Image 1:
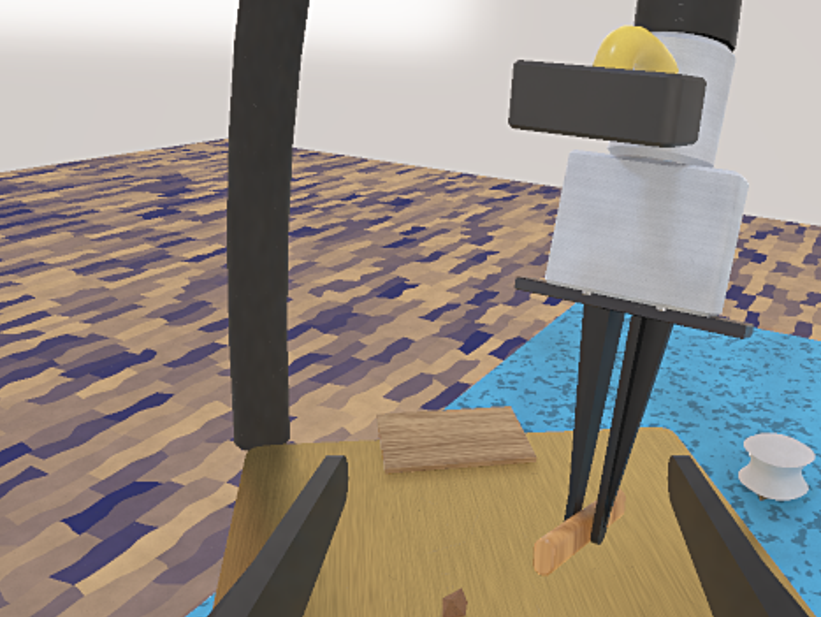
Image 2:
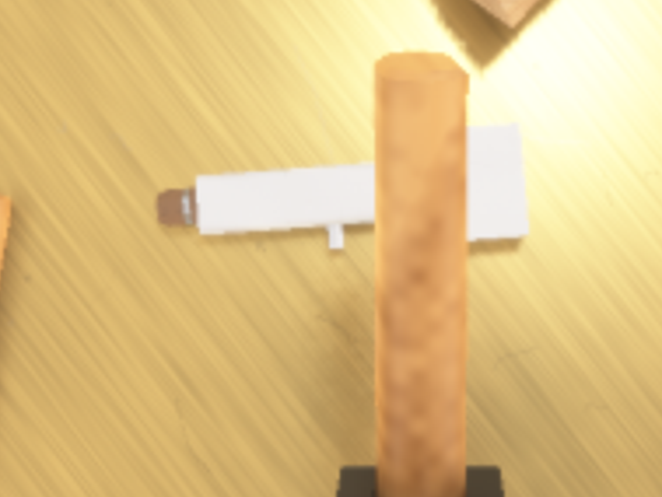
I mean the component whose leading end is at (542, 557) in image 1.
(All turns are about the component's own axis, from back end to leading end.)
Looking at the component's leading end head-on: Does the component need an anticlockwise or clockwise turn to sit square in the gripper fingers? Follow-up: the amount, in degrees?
clockwise, 8°

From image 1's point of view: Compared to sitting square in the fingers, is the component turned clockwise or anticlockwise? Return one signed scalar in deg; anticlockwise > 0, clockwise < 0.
8

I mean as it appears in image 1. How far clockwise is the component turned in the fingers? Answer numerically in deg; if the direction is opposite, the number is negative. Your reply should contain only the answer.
-8

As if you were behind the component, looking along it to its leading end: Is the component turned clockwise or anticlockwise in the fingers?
clockwise
